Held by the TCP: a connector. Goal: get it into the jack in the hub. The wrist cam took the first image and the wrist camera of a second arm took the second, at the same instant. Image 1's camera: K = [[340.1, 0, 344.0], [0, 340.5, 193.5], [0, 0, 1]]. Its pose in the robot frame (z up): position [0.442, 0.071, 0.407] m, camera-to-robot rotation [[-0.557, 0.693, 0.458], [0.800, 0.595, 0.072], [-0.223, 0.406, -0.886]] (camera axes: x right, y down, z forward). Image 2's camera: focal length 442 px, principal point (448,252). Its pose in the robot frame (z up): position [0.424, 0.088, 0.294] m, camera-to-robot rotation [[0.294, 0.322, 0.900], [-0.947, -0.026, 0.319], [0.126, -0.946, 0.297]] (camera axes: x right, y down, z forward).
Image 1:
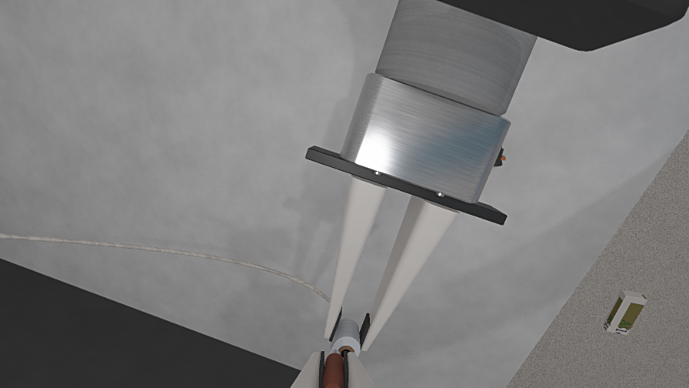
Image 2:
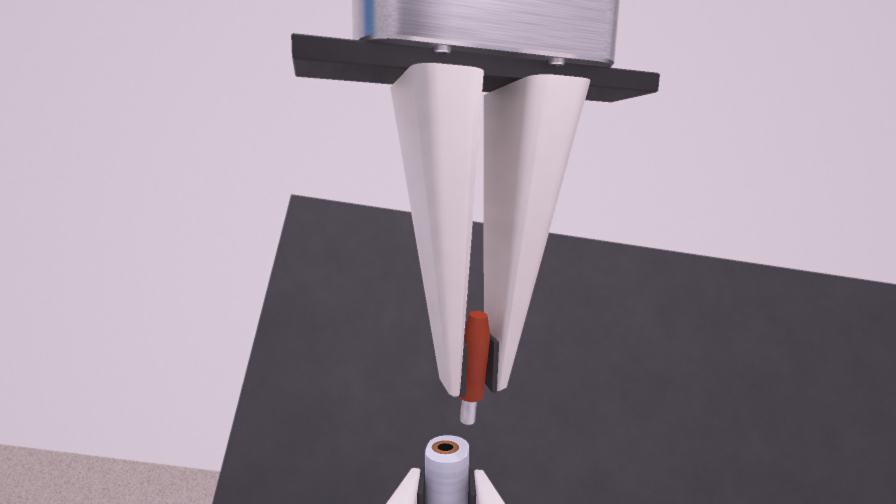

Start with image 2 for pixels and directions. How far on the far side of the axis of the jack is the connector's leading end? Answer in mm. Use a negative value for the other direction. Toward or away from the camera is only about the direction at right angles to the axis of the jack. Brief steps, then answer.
Image 2: tip at (467,421), jack at (445,447)
Image 1: tip at (335,354), jack at (346,353)
Let g be the gap along the axis, d the offset away from image 2's camera, and s the offset to the right in image 2
s ≈ 7.8 mm
In image 2 it looks 8.4 mm out along the axis: 0.89 g + 0.45 d - 0.01 s = 8.4
In image 1 it looks 0.3 mm out along the axis: 0.53 g + 0.8 d - 0.28 s = 0.3
Solving: g = 12.0 mm, d = -4.8 mm
Final answer: -4.8
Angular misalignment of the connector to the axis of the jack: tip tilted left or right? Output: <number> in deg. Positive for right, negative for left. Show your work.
Tip at (467,421)
30 mm back along its center line: (475,344)
If it were straight, that would be at (468,337)
The difference has a component of 6.4 px right
At about 2.93 px/mm, that's 6.4 / 2.93 = 2.2 mm
Its rear end leans asin(2.2 / 30) = 4° that way, so its tip points left
Final answer: -4
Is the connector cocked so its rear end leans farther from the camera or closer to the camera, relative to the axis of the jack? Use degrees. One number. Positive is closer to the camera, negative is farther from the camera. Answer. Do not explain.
13
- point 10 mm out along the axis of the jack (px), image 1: (346,365)
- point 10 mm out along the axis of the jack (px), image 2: (445,420)
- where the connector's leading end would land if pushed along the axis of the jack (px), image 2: (466,454)
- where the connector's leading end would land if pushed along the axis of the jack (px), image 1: (335,341)
